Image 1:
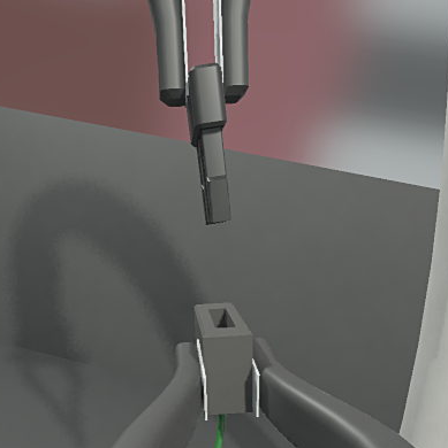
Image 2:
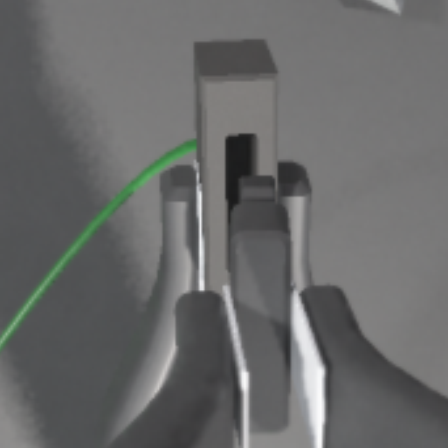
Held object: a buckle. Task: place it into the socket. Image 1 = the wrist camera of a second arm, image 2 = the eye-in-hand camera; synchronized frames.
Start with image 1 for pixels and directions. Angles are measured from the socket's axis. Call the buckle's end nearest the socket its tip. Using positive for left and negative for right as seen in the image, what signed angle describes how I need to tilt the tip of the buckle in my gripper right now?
5°
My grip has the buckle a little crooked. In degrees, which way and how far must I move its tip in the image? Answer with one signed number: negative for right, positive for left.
5°
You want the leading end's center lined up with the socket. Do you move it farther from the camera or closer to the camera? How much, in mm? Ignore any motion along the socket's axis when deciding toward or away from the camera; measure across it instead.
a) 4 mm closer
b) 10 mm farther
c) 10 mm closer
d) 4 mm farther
a
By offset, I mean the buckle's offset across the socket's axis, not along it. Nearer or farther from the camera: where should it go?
nearer
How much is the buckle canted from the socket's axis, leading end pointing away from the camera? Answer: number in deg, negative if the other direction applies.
-4
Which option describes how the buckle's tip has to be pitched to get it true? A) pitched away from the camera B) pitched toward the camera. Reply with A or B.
A
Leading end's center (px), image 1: (217, 222)
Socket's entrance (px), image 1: (220, 317)
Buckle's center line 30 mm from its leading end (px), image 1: (205, 116)
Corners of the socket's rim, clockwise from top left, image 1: (207, 309), (225, 308), (236, 327), (215, 328)
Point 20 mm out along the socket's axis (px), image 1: (219, 254)
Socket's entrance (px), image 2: (241, 205)
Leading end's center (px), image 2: (257, 248)
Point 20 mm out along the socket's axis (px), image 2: (251, 246)
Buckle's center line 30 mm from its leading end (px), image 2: (259, 315)
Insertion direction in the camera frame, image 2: [-0.06, -0.54, 0.84]
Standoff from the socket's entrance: 29 mm
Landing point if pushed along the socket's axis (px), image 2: (242, 187)
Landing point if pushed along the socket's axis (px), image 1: (220, 315)
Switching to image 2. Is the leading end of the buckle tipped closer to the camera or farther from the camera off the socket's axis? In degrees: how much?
Farther, 5°
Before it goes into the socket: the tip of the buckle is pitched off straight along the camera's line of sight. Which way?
Away from the lens
